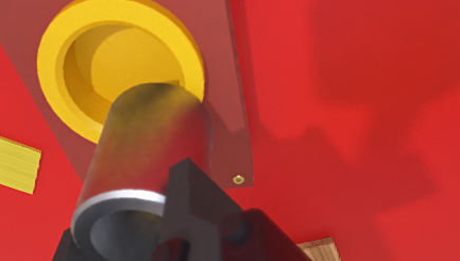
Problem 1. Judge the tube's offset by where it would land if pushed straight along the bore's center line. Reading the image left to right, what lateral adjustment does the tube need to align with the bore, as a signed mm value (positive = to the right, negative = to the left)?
-16.0 mm

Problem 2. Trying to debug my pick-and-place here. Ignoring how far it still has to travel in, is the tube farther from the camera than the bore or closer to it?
Farther

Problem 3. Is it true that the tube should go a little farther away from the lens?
No

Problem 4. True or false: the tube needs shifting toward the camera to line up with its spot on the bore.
True
